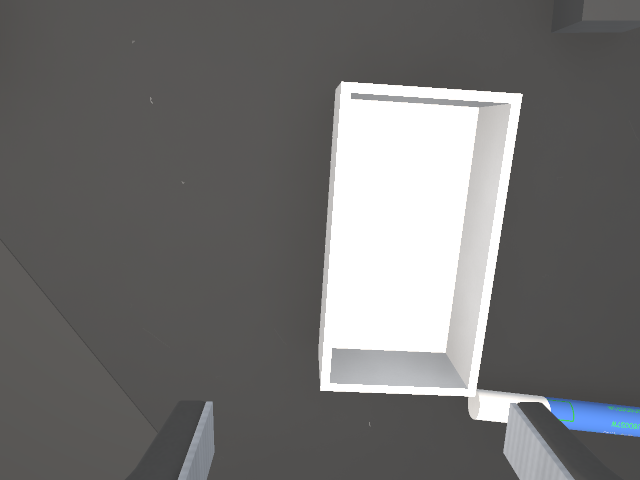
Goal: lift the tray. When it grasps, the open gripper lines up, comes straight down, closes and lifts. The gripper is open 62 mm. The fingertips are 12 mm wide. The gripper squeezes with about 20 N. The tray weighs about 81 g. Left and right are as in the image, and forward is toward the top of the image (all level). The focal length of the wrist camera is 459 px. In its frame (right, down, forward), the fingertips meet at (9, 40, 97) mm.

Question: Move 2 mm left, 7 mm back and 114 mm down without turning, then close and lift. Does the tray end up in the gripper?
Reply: Yes
